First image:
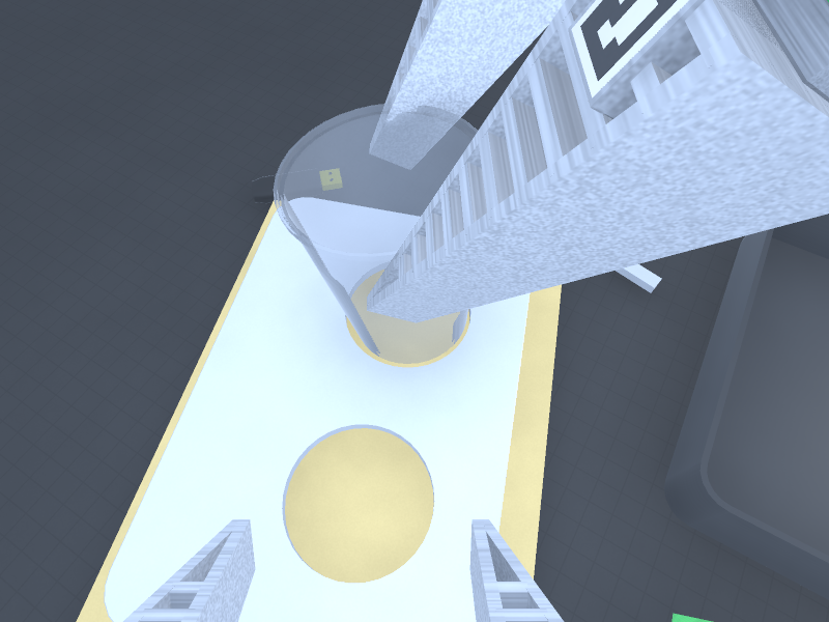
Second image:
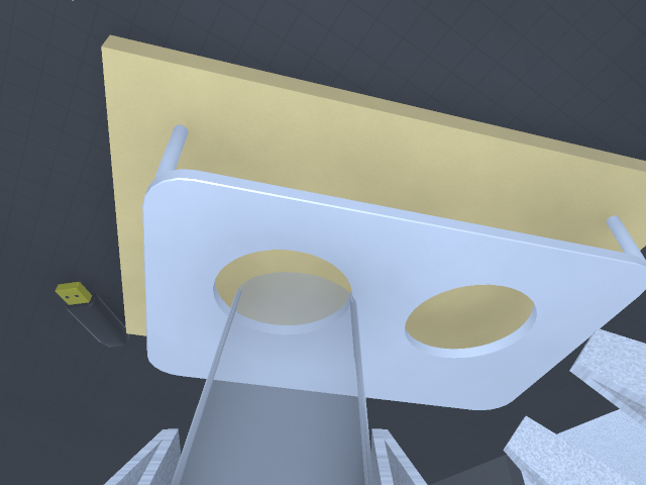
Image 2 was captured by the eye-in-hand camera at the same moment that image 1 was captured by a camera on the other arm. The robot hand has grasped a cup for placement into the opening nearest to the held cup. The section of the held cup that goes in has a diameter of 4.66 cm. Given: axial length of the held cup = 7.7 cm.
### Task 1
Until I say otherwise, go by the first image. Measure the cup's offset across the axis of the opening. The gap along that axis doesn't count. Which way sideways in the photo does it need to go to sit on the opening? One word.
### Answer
left
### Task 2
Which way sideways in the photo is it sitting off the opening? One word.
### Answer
right
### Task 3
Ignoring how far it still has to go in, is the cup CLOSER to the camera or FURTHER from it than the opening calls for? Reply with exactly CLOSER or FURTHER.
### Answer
CLOSER
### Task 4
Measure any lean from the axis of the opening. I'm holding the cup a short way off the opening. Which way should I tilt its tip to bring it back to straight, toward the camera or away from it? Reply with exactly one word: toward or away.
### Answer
away
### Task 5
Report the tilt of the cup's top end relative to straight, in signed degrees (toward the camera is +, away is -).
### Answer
-3.8°
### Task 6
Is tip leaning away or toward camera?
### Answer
toward
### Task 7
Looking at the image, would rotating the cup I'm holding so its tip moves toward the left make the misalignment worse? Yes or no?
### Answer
No
